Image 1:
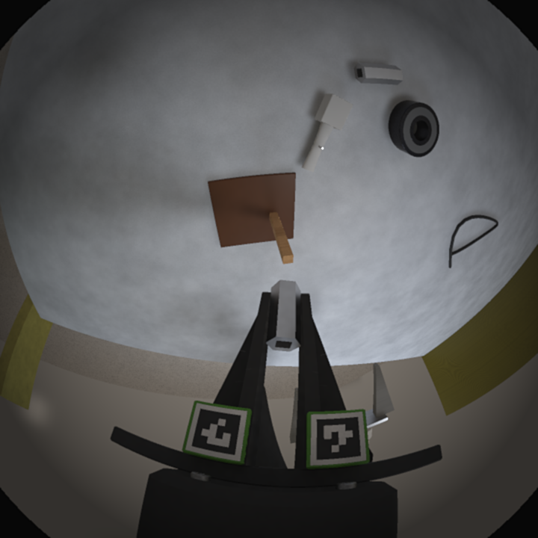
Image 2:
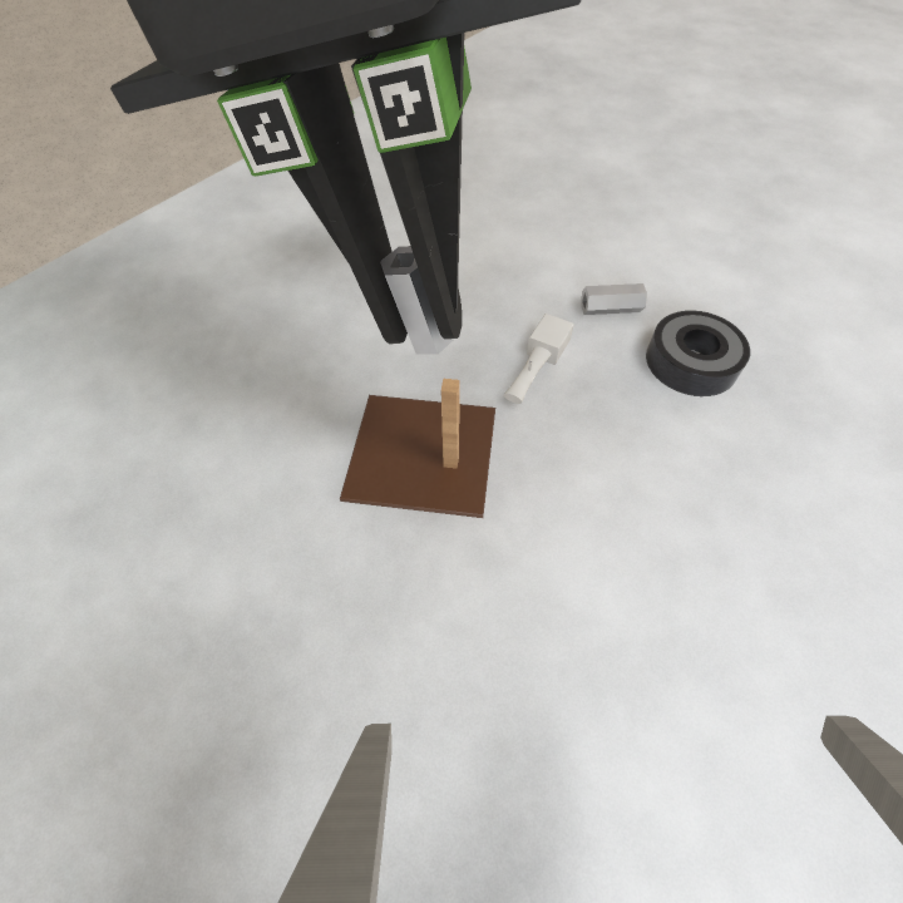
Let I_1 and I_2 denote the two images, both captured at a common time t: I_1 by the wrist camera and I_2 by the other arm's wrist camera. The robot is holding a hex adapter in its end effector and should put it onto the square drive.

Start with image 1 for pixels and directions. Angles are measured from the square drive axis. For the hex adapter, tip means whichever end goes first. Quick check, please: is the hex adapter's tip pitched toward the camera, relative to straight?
No
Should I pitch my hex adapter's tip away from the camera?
No.
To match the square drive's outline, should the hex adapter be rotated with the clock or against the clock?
against
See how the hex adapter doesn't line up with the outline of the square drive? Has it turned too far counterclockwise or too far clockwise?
clockwise
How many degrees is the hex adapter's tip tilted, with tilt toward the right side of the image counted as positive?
13.1°
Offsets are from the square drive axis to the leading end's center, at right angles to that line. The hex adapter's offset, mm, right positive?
-5.9 mm
